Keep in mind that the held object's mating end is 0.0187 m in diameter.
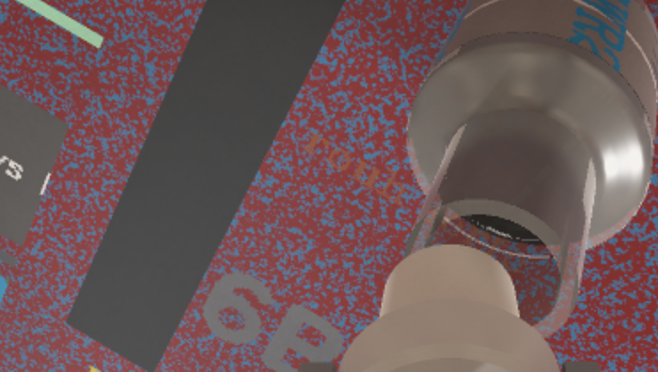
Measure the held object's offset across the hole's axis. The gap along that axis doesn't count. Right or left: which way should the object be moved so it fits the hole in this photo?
right

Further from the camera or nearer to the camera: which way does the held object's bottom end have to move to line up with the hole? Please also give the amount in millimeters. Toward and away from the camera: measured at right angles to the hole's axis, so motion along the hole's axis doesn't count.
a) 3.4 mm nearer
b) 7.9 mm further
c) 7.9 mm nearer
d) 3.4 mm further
a

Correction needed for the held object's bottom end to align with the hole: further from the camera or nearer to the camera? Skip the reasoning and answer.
nearer

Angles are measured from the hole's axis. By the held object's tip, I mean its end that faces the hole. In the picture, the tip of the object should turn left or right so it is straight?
right

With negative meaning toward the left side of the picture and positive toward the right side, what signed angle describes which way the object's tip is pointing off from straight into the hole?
-13°

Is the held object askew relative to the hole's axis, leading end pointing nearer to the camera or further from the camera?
further

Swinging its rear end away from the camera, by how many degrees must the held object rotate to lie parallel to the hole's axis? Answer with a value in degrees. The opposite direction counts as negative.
5

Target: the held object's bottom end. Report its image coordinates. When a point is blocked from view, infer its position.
(449,299)

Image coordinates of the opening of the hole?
(489,274)

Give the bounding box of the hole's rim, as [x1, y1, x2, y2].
[420, 215, 560, 332]

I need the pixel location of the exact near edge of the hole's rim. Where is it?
(507,219)

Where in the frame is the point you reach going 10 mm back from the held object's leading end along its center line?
(449,355)

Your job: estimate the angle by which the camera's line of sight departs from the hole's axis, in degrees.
41°

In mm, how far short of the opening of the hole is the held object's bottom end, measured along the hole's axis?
3.1 mm

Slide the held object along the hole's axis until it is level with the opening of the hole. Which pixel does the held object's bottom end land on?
(454,283)

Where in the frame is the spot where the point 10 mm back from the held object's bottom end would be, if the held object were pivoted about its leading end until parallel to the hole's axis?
(430,355)
